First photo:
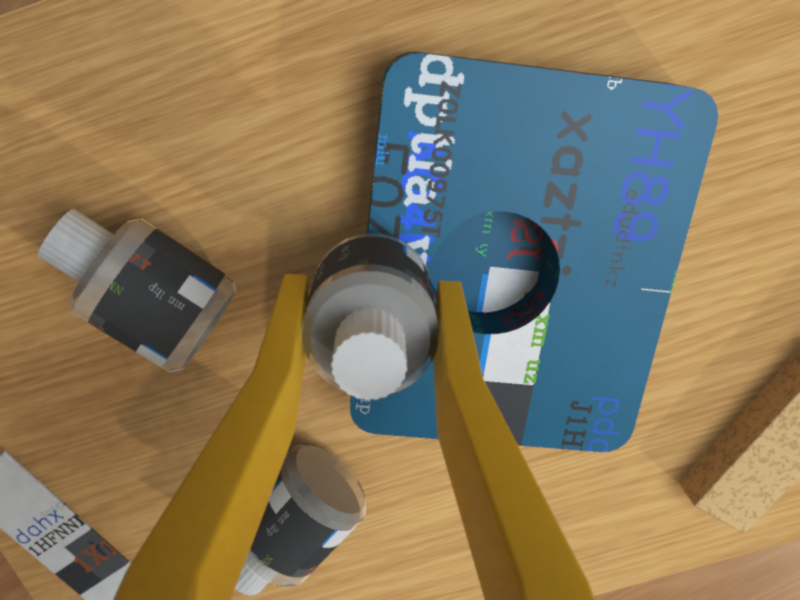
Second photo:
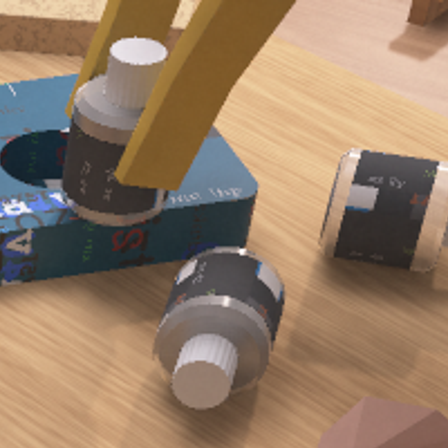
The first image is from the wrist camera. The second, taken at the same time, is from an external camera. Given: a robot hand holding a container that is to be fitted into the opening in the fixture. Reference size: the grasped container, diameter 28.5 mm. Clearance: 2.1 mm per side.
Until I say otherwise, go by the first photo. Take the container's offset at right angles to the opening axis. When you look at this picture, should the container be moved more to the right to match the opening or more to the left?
right

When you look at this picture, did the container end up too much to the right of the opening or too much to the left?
left

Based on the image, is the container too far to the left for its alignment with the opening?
Yes
